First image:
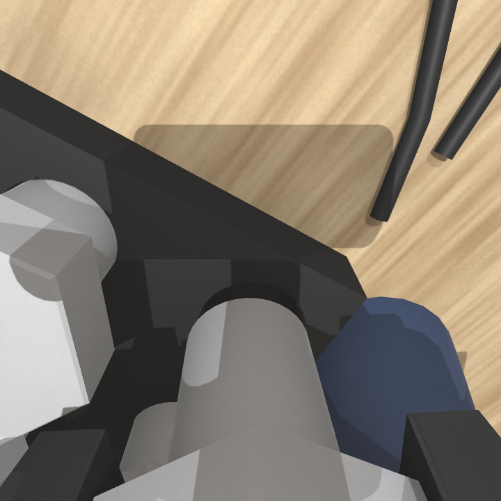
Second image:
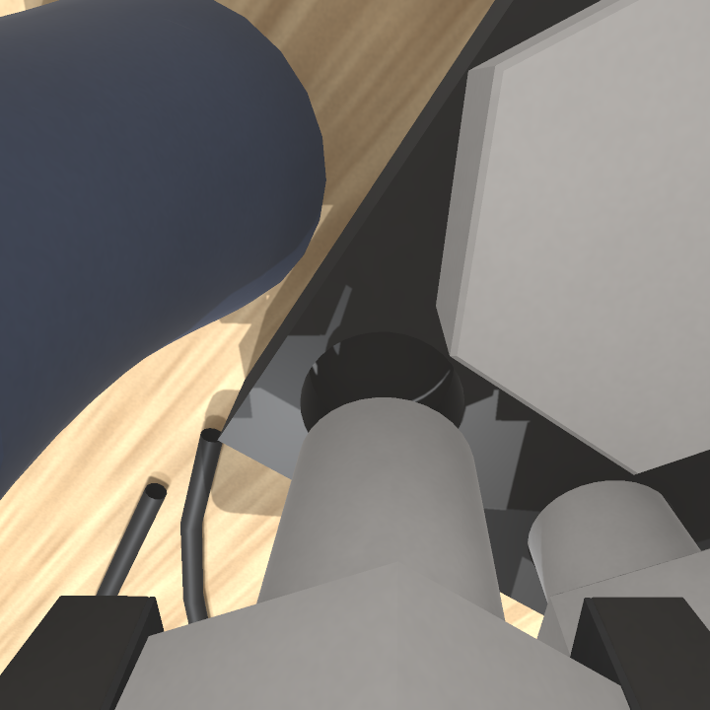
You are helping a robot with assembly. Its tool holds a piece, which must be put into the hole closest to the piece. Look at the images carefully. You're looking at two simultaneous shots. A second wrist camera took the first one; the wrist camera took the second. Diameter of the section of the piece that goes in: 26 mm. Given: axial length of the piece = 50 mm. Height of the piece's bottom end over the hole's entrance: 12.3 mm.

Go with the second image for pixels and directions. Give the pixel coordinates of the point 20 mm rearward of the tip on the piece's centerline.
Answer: (380, 583)

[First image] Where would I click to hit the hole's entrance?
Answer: (251, 329)

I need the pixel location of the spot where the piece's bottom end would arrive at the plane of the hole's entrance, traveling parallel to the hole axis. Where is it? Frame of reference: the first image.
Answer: (248, 316)

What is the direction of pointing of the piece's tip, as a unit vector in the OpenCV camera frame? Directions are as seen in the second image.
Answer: [0.07, -0.44, 0.89]

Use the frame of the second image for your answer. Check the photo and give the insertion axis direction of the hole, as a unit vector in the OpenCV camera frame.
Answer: [0.03, -0.44, 0.90]

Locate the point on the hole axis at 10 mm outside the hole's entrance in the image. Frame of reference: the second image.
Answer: (382, 442)

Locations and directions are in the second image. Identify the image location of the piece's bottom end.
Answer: (385, 474)

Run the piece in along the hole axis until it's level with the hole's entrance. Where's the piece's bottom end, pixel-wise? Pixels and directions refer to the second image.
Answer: (384, 427)

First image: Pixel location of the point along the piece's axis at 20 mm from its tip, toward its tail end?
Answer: (252, 428)

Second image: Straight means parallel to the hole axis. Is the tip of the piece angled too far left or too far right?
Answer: Too far right

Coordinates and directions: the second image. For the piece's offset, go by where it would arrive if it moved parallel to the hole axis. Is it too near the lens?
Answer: No

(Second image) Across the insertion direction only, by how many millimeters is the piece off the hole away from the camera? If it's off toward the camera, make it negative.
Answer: +4.0 mm

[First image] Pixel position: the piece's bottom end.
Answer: (248, 349)

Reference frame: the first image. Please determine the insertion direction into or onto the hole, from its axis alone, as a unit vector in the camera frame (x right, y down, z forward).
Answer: [0.00, -0.44, 0.90]

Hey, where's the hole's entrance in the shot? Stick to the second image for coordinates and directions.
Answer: (381, 407)

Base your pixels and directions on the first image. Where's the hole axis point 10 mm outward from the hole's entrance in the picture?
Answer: (251, 357)

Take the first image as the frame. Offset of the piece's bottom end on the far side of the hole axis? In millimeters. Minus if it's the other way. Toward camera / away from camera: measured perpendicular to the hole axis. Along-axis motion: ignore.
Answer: -4.0

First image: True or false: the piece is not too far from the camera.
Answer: True
